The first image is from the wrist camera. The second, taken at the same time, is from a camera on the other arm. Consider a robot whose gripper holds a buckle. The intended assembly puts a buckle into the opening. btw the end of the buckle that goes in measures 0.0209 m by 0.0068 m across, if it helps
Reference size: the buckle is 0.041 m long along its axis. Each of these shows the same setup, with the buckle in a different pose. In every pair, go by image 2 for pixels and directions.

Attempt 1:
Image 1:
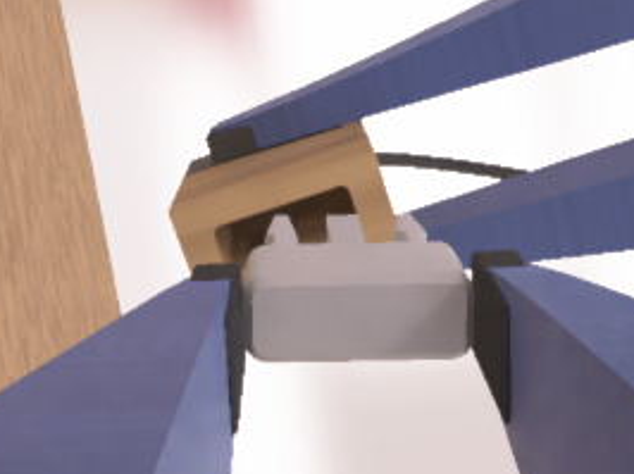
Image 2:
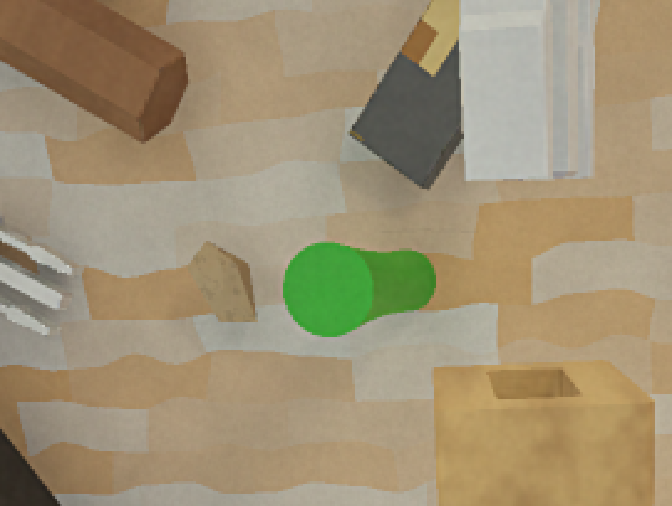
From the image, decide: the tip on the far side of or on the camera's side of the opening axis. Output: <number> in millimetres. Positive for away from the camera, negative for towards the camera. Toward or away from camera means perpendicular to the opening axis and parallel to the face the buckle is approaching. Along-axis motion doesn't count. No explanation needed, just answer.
-8.1

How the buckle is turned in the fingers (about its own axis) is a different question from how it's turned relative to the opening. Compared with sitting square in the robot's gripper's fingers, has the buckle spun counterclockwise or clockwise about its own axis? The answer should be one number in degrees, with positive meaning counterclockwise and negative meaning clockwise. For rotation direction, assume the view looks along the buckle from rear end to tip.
-2

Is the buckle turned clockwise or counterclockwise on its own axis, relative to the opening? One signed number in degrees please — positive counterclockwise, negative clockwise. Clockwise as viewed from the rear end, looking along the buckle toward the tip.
-18
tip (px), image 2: [533, 178]

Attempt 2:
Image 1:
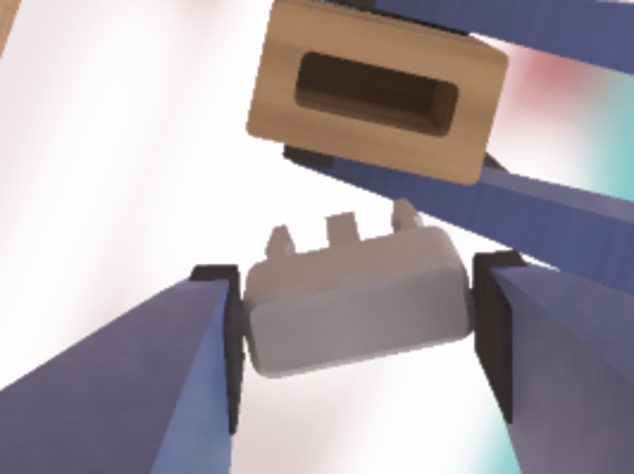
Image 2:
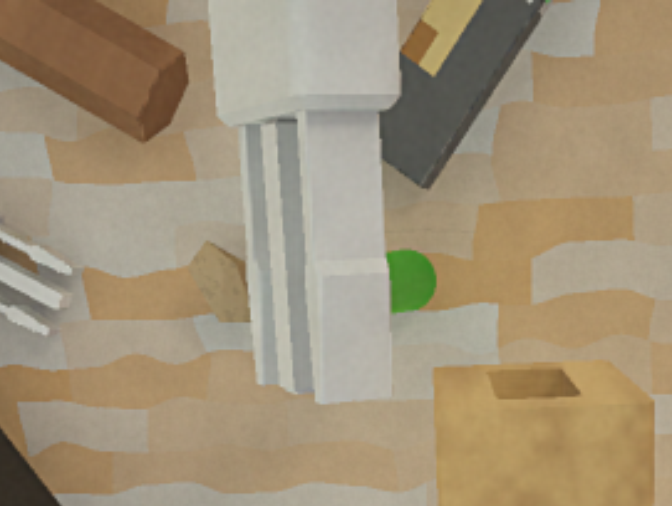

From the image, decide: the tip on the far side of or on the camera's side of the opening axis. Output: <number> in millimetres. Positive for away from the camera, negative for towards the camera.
-0.1

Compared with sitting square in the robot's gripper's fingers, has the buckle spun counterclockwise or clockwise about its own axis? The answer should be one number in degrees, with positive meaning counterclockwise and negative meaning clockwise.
+9

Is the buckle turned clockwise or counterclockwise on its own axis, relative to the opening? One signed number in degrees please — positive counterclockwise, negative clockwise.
+25
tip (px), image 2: [321, 389]

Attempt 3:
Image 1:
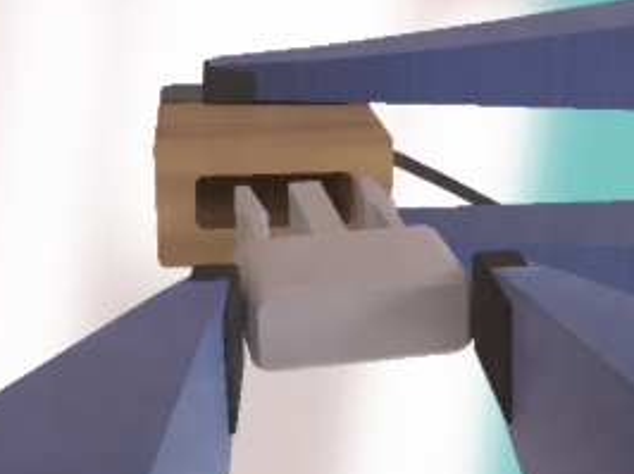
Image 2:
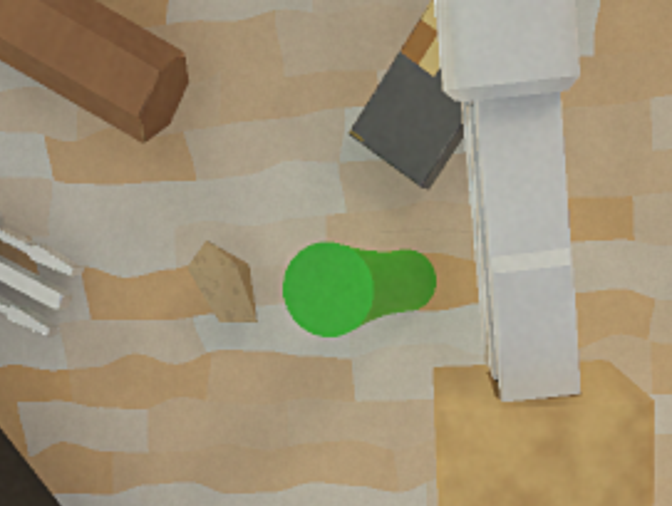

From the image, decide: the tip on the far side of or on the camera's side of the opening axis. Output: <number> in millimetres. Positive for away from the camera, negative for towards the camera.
-4.0

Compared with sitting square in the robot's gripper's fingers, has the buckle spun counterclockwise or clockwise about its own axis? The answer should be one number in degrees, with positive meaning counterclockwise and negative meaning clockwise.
-1

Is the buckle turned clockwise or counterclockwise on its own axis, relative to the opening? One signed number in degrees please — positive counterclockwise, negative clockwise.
+2
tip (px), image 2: [529, 376]

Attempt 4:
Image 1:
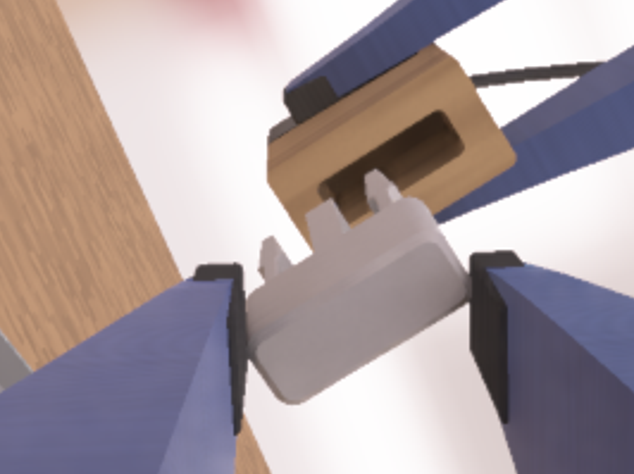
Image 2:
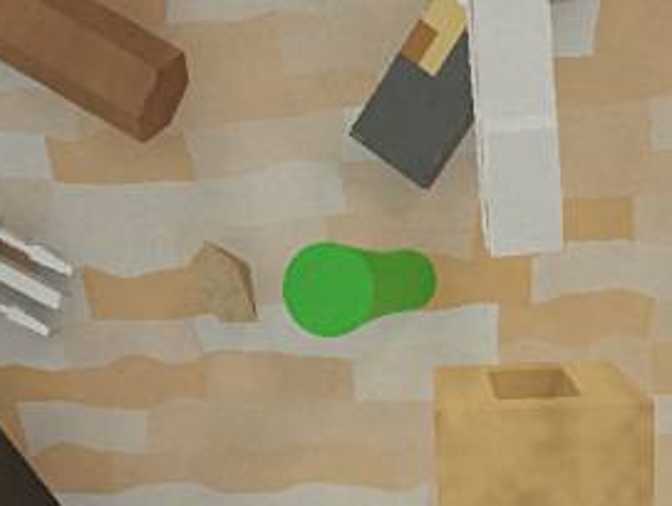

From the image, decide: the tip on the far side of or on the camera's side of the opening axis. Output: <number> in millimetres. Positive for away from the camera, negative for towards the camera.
+10.7

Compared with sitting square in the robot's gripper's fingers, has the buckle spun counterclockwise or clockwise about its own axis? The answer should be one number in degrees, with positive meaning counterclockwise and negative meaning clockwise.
+30

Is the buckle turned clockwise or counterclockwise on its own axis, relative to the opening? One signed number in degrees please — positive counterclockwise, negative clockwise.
0
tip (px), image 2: [521, 249]

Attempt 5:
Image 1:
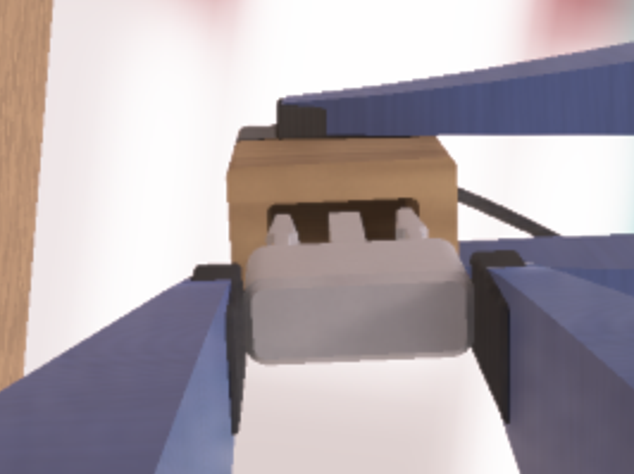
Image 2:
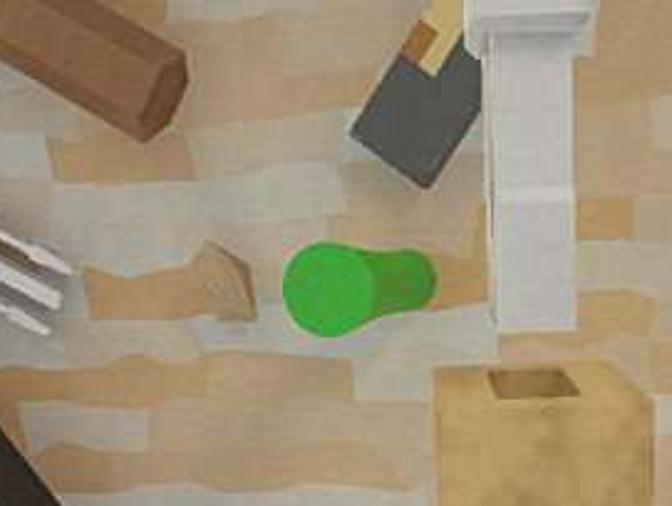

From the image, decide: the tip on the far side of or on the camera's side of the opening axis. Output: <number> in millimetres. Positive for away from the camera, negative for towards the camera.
+0.1

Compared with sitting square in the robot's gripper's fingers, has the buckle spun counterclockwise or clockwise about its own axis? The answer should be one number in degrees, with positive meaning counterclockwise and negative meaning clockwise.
0

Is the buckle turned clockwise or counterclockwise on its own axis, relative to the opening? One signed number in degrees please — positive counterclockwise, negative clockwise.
0
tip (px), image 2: [529, 323]
